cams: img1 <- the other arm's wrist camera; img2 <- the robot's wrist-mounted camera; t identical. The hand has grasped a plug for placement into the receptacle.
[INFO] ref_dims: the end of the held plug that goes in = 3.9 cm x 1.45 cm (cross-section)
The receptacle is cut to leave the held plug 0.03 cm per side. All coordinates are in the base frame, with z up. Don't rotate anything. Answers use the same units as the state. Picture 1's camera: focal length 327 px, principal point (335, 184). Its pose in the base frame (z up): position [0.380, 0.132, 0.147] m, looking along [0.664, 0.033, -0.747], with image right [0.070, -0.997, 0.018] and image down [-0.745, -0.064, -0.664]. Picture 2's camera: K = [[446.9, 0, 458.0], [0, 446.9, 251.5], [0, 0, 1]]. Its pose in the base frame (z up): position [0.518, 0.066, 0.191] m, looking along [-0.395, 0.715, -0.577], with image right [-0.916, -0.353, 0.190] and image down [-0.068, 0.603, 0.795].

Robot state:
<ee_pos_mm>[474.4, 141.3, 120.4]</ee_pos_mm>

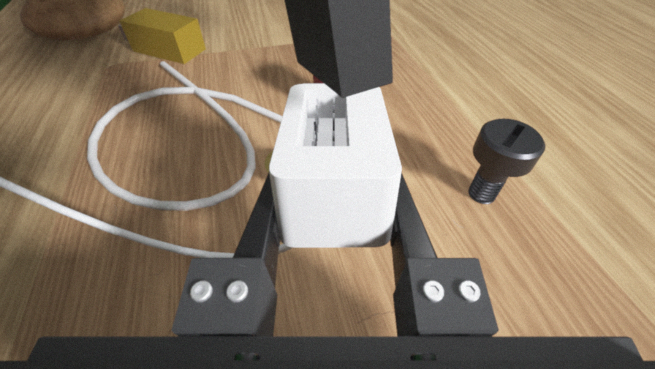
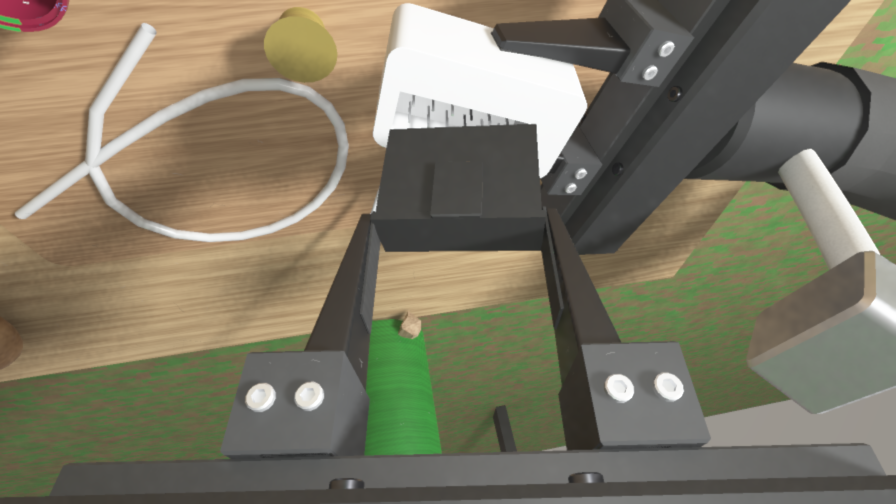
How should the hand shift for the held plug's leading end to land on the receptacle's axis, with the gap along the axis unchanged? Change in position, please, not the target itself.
[-0.7, 4.5, 0.0]
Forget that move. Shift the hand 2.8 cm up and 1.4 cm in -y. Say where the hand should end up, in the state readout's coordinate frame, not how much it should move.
[474.4, 127.3, 148.4]
